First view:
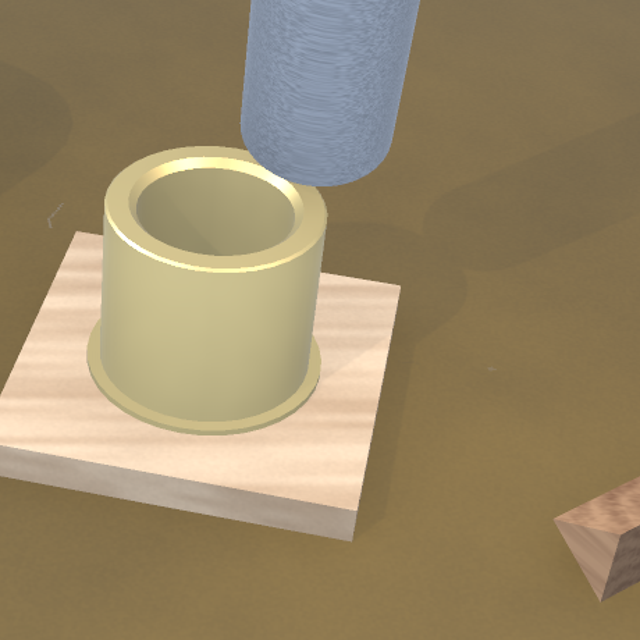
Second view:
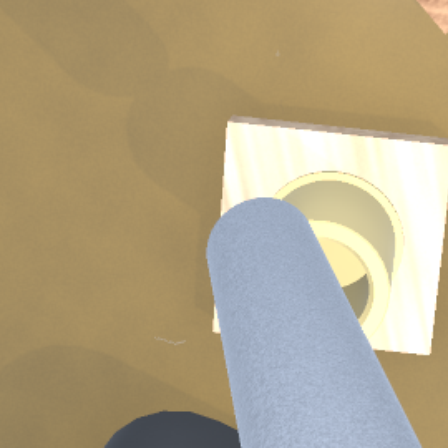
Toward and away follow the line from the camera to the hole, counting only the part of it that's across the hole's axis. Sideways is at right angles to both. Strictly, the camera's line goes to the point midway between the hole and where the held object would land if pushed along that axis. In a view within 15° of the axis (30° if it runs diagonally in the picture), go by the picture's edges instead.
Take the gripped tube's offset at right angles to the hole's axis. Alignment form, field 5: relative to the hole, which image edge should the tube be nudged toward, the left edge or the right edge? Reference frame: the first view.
Left edge
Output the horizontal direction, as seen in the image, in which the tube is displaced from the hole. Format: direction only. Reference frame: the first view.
right
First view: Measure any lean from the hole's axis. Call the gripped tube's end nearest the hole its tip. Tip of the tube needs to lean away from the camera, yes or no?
No
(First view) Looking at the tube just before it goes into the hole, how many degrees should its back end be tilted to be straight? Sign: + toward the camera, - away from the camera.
-17°
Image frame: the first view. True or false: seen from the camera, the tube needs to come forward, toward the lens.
True
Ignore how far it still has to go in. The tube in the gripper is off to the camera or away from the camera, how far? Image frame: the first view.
Away from the camera, 10 mm.
